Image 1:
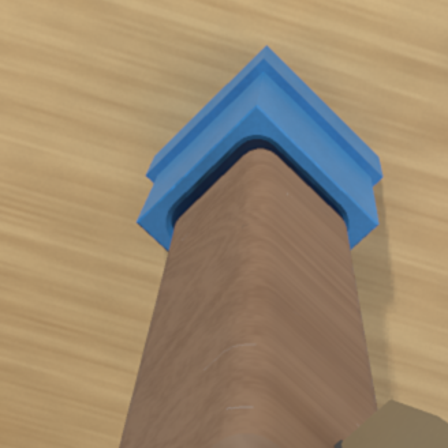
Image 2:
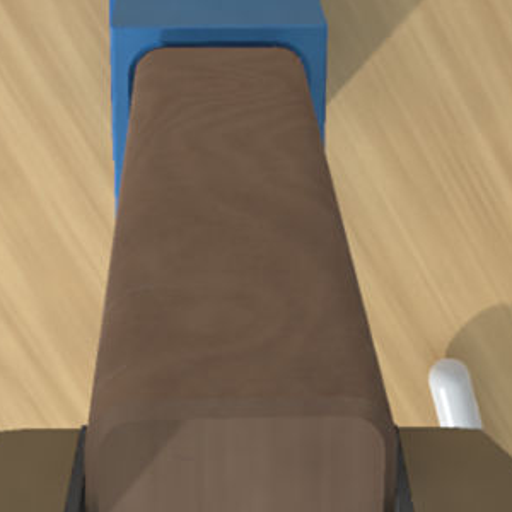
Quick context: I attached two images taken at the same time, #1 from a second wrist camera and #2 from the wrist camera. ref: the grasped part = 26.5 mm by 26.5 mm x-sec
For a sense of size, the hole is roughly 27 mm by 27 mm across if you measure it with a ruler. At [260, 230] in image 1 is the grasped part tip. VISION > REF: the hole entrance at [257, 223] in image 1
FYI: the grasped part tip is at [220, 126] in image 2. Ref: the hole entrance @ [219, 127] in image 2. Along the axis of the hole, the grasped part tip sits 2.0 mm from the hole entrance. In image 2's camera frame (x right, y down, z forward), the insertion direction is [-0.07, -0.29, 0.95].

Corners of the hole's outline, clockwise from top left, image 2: [133, 48], [305, 46], [302, 204], [136, 207]
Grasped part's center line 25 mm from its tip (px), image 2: [222, 180]
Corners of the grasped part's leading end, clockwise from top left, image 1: [173, 230], [260, 146], [347, 230], [261, 310]
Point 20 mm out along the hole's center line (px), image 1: [252, 257]
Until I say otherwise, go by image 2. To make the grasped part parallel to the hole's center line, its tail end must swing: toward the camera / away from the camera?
Away
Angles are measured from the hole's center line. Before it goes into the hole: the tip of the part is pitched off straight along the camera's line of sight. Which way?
Away from the lens
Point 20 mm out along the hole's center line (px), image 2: [223, 174]
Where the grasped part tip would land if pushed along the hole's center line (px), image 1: [261, 227]
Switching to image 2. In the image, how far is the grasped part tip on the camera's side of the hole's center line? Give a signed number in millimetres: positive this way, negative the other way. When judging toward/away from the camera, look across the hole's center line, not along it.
1.0
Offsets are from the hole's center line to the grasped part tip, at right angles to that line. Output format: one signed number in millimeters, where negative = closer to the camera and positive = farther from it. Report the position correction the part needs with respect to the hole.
1.0
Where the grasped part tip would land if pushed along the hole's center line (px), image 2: [219, 121]
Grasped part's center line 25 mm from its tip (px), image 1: [258, 276]
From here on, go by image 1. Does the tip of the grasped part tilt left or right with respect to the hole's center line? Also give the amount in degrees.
1.7° left
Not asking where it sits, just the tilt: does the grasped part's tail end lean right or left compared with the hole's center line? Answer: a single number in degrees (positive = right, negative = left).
1.7
